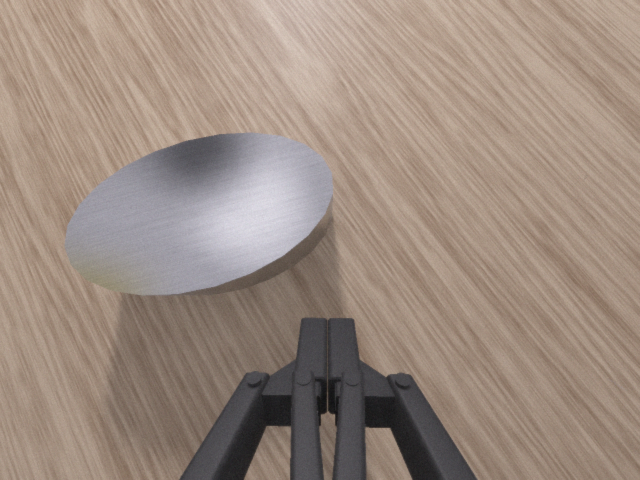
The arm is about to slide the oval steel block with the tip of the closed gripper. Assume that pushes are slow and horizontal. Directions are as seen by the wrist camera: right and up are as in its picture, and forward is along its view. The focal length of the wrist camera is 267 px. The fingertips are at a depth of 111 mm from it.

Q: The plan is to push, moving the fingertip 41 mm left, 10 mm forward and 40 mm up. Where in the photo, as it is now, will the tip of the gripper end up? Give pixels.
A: (236, 239)

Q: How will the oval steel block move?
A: It slides along with almost no turn.
